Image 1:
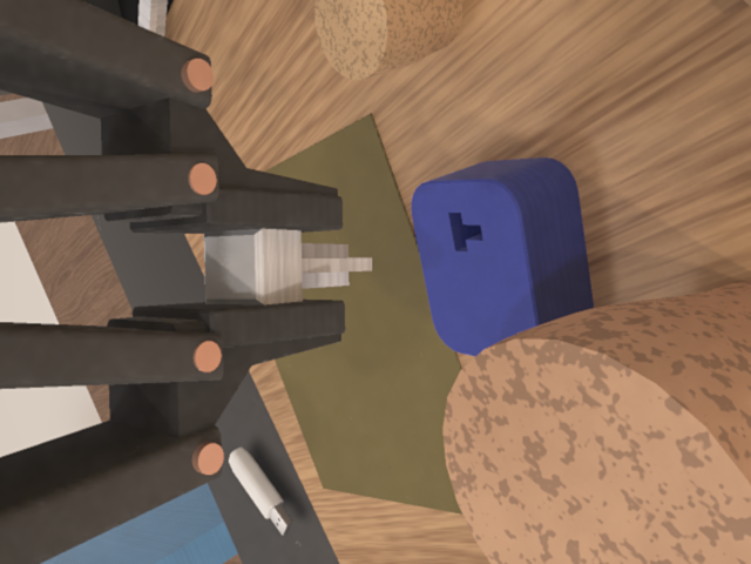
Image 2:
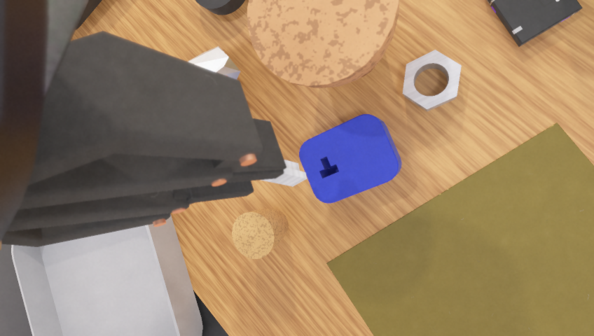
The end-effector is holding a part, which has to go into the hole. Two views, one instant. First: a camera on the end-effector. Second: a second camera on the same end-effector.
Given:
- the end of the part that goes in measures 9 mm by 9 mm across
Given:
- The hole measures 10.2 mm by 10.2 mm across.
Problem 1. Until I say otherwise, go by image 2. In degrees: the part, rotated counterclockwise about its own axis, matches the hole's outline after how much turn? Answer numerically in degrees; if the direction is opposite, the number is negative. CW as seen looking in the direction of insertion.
-1
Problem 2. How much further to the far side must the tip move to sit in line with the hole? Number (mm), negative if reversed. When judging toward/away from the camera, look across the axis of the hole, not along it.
-3.4
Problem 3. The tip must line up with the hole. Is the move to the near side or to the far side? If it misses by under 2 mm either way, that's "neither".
near side
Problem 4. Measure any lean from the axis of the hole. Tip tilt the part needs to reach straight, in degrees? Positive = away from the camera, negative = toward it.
+23°
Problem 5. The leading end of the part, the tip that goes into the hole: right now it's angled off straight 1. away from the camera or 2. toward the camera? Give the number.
2
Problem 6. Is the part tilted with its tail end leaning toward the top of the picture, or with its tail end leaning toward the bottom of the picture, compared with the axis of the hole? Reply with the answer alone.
up
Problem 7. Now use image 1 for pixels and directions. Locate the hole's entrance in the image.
[466, 232]
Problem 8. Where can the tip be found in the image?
[353, 264]
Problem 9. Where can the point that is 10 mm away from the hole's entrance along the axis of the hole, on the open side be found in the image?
[438, 244]
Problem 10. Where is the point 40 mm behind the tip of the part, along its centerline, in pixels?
[238, 267]
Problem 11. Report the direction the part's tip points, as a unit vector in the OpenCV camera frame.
[0.47, -0.03, 0.88]
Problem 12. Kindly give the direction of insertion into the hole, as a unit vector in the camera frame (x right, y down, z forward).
[0.74, -0.33, 0.59]
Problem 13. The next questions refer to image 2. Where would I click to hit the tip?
[297, 173]
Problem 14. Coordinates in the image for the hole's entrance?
[327, 166]
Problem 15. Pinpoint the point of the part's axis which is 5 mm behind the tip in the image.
[289, 171]
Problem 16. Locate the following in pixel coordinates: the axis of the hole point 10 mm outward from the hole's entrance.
[321, 167]
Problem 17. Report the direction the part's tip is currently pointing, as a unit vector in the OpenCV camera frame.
[0.72, 0.18, 0.67]
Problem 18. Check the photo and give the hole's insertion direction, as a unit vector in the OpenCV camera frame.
[0.37, -0.06, 0.93]
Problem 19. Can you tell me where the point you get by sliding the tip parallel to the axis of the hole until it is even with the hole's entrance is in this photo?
[321, 168]
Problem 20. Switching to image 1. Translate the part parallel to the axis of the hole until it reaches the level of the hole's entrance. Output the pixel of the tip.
[464, 219]
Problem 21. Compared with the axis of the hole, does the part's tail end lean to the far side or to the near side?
near side
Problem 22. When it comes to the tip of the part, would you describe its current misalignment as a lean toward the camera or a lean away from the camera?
Away
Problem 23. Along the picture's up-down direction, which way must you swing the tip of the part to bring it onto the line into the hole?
Upward
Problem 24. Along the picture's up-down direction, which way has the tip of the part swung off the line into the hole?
Downward
